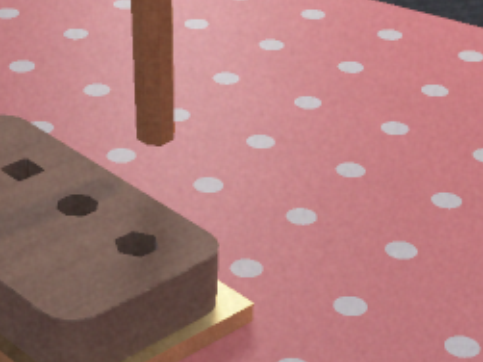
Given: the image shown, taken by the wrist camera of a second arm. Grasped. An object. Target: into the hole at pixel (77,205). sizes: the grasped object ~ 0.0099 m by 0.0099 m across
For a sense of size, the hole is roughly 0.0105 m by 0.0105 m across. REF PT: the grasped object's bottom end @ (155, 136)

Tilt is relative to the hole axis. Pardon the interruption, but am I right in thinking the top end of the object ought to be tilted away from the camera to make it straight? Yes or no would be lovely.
Yes

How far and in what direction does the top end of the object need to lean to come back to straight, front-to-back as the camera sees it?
3.0° away from the camera

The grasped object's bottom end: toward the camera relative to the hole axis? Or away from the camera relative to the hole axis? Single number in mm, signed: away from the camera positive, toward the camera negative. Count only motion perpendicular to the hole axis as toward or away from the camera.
18.4

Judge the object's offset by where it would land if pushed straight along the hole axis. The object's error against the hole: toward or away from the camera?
Away

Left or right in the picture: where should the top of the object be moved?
Right
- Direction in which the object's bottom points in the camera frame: [0.01, 0.69, 0.72]

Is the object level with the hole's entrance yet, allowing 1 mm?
No
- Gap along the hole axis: 9.3 mm
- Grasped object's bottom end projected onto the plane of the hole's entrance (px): (155, 168)
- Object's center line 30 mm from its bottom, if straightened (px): (155, 27)
